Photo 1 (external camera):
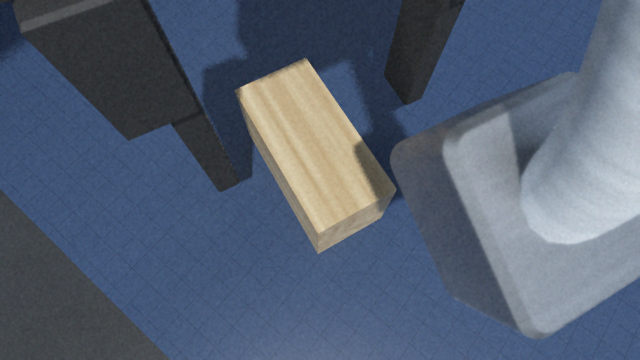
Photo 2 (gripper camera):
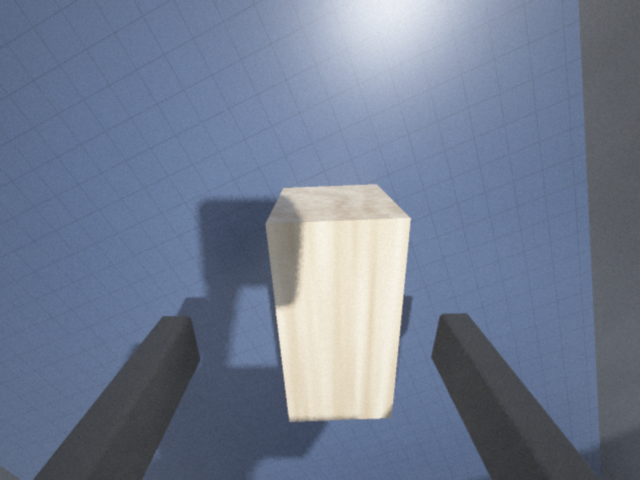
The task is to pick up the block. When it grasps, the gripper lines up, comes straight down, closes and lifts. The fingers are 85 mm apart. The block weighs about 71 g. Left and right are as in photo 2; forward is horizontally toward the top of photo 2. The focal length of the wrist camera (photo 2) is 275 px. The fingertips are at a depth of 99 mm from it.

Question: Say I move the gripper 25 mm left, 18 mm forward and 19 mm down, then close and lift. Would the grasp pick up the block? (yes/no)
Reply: no

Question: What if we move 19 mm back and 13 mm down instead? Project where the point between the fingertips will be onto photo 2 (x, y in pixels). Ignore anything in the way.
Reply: [316, 348]

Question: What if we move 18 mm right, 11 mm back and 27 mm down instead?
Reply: [355, 313]

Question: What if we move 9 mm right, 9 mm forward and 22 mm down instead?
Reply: [338, 280]

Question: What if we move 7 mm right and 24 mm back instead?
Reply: [333, 384]

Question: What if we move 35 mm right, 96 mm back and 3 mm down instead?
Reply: [385, 478]

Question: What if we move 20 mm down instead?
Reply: [316, 303]
